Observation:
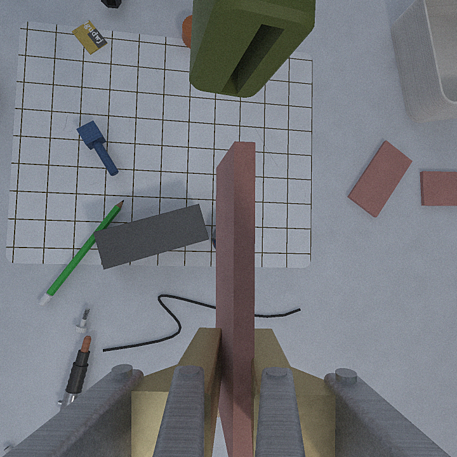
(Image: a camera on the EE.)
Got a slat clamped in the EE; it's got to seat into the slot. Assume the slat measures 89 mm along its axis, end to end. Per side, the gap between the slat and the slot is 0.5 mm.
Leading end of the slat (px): x=231, y=157
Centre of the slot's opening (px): x=246, y=66
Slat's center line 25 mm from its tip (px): x=231, y=234
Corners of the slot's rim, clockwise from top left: x=261, y=24, x=284, y=29, x=237, y=94, x=220, y=91
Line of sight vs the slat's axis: 79°
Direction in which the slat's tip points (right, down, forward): [0.00, -1.00, -0.02]
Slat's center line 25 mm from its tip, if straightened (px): x=228, y=234
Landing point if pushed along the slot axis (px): x=236, y=64
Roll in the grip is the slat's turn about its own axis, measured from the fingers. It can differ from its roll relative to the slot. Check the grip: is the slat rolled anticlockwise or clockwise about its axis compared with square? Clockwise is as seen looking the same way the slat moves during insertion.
Clockwise
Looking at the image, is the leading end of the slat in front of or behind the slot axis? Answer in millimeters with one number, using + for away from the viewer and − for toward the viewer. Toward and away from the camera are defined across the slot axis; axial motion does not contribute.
-1
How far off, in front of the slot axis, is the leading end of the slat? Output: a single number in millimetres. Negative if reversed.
1
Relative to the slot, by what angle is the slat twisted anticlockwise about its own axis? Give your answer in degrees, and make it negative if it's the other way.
7
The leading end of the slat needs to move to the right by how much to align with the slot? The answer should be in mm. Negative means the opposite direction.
3
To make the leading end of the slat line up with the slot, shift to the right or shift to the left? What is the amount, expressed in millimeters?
Right, 3 mm
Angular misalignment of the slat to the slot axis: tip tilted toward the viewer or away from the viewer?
Toward
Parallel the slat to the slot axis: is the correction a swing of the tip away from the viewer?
Yes
